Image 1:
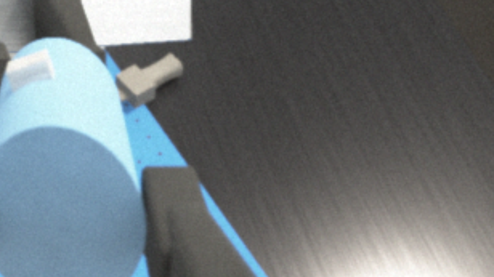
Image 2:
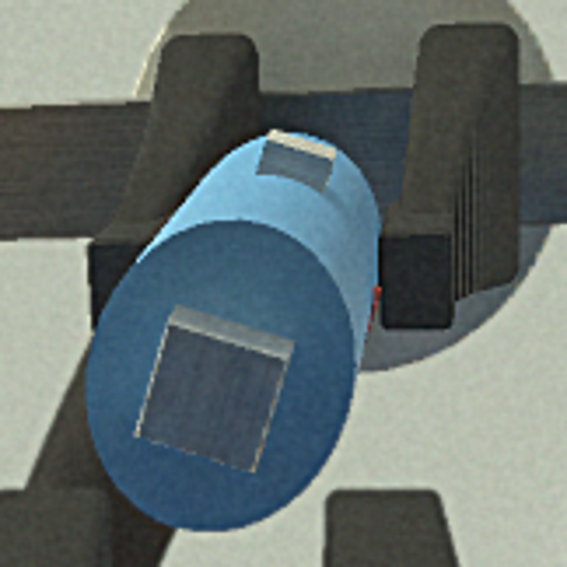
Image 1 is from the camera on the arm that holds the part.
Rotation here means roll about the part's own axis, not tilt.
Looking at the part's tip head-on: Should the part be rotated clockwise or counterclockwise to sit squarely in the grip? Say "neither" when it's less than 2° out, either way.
Counterclockwise
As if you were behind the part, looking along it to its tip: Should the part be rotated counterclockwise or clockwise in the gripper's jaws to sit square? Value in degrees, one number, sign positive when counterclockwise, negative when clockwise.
-19
